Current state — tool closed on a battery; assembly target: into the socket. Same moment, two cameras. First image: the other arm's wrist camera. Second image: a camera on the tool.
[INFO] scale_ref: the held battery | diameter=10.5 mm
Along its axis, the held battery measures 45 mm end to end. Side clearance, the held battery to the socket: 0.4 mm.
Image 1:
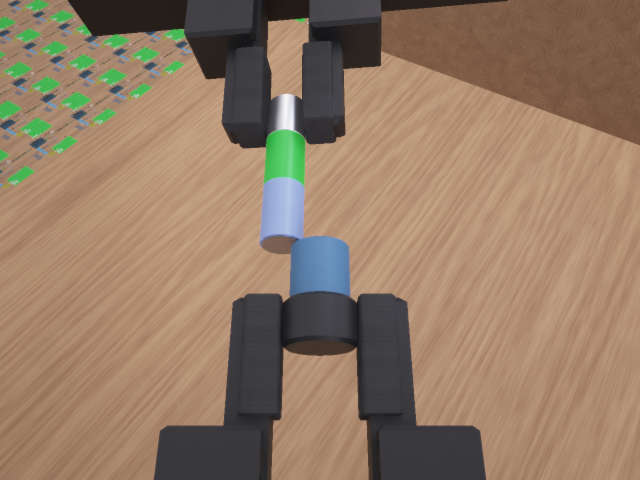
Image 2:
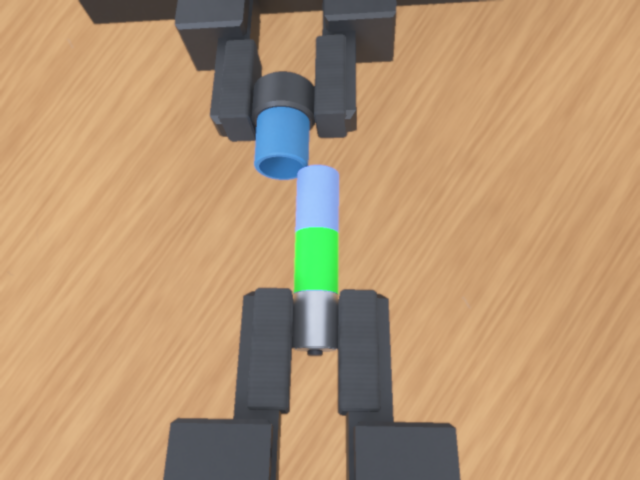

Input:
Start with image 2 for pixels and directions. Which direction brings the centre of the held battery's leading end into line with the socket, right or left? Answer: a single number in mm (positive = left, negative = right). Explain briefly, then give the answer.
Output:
Tip at (318, 173), socket at (281, 167)
Gap along the axis ≈ 1.1 mm
Pushed straight in, it lands at (318, 169)
Its miss has a component of 37.0 px right
Scale that way ≈ 3.94 px/mm
Offset = 37.0 / 3.94 = 9.4 mm
So: 9.4

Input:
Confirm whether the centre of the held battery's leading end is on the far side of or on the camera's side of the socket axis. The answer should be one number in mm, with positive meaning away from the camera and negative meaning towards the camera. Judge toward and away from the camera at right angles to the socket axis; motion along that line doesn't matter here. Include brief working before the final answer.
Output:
Image 2: tip at (318, 173), socket at (281, 167)
Image 1: tip at (281, 245), socket at (319, 247)
Let g be the gap along the axis, d the offset away from image 2's camera, and s the offset to the right in image 2
s ≈ 9.4 mm
In image 2 it looks 0.8 mm out along the axis: 0.87 g + 0.49 d - 0.02 s = 0.8
In image 1 it looks 0.4 mm out along the axis: 0.92 g - 0.4 d - 0.06 s = 0.4
Solving: g = 1.1 mm, d = 0.1 mm
So: 0.1

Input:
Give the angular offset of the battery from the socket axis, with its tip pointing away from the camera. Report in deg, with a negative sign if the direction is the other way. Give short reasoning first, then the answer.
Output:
Tip at (318, 173)
30 mm back along its center line: (316, 289)
If it were straight, that would be at (315, 287)
The difference has a component of 1.9 px away from the camera
At about 1.16 px/mm, that's 1.9 / 1.16 = 1.6 mm
Its rear end leans asin(1.6 / 30) = 3° that way, so its tip points towards the camera
So: -3

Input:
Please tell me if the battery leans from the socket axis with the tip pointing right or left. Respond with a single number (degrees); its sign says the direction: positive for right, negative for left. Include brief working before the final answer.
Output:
Tip at (318, 173)
30 mm back along its center line: (316, 289)
If it were straight, that would be at (315, 287)
The difference has a component of 0.5 px right
At about 4.28 px/mm, that's 0.5 / 4.28 = 0.1 mm
Its rear end leans asin(0.1 / 30) = 0° that way
So: 0

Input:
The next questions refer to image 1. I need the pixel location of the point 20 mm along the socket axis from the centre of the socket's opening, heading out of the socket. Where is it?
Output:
(319, 175)

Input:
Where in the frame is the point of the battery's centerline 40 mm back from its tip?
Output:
(287, 117)

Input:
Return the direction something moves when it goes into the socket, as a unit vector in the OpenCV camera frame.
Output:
[0.00, 0.91, -0.42]

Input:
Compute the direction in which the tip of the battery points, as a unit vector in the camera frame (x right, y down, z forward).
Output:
[0.00, 0.89, -0.47]

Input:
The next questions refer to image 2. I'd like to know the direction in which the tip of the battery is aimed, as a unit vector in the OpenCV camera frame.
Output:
[0.02, -0.95, 0.31]

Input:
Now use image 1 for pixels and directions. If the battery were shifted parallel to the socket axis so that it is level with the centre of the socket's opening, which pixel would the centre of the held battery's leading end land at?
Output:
(281, 249)
